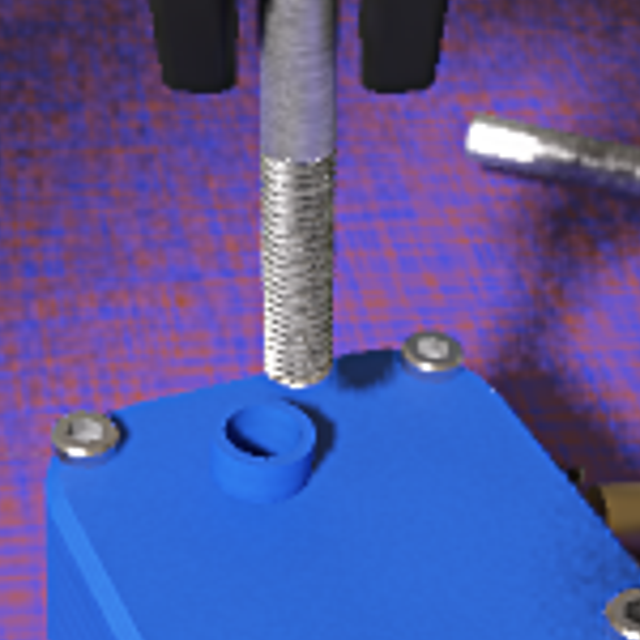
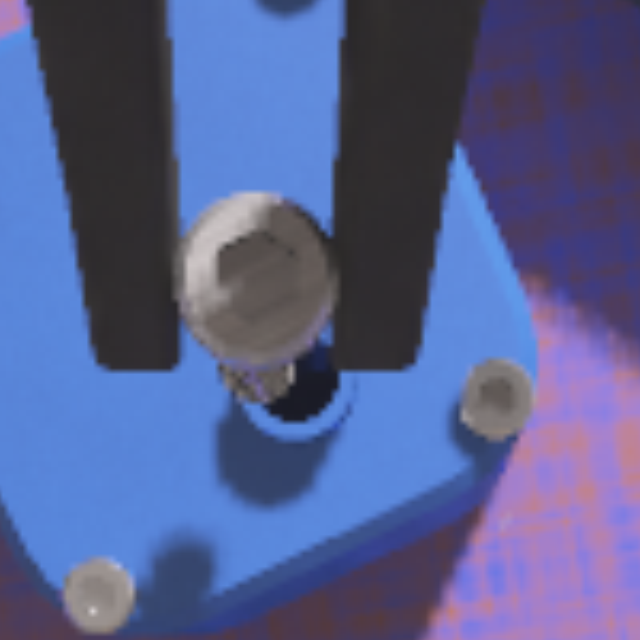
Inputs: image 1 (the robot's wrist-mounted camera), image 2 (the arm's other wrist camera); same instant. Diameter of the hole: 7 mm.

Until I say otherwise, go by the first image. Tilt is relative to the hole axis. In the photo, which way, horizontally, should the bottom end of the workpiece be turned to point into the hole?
Left

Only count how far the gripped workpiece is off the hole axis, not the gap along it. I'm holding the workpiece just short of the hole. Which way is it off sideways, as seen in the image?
Right.

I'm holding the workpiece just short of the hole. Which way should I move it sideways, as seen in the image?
Left.
